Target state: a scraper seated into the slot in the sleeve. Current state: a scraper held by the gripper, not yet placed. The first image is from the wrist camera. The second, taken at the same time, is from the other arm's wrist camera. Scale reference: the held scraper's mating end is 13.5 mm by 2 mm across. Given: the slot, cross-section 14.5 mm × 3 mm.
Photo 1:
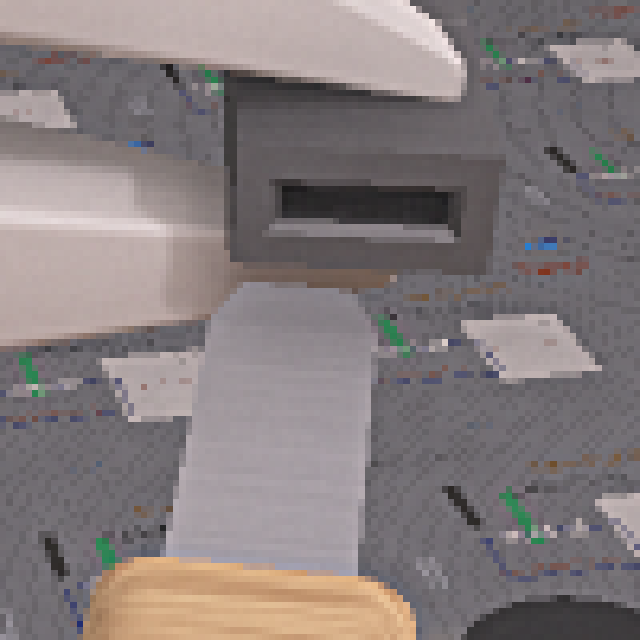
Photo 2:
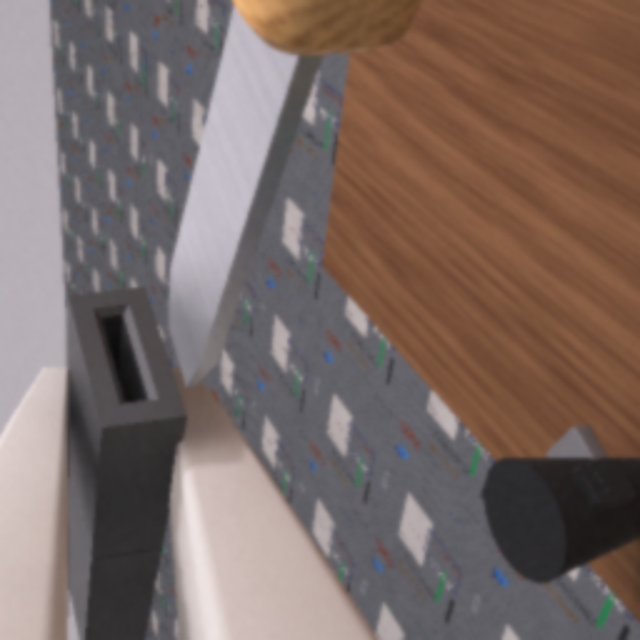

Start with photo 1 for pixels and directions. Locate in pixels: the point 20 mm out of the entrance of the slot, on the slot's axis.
(380, 317)

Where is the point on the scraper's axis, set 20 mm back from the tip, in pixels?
(282, 410)

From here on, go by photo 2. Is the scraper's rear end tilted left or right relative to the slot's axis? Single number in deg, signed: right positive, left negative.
4

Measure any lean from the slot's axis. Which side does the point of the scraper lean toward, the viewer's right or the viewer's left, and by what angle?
The viewer's left, 4°

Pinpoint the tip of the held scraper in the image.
(181, 355)

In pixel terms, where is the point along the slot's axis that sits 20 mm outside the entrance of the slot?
(136, 232)

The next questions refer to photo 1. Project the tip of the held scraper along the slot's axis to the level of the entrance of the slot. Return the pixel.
(296, 269)

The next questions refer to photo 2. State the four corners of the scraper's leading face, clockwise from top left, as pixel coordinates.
(168, 326), (176, 326), (194, 386), (186, 387)

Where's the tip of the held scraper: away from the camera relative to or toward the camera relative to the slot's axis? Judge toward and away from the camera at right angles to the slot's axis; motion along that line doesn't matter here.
toward

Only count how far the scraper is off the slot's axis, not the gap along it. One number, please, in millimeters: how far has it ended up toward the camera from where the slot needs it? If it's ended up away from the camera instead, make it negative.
+3.1 mm

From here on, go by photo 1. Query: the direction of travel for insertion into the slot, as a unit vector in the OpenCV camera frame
[0.02, -0.61, 0.79]

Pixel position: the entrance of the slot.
(365, 211)

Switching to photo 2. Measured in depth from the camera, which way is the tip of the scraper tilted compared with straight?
Away from the camera

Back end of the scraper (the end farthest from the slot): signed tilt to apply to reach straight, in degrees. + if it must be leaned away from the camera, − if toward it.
5°

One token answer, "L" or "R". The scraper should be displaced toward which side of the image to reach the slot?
L

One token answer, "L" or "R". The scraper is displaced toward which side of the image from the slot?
R

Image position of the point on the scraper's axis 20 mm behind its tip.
(213, 242)

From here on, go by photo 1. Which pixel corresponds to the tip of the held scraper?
(298, 291)

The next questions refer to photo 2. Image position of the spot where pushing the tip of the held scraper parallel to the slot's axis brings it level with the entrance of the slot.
(177, 378)

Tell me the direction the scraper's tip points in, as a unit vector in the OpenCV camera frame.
[-0.08, 0.59, 0.80]

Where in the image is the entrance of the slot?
(124, 352)

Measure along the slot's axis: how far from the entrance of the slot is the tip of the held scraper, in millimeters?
4.3 mm
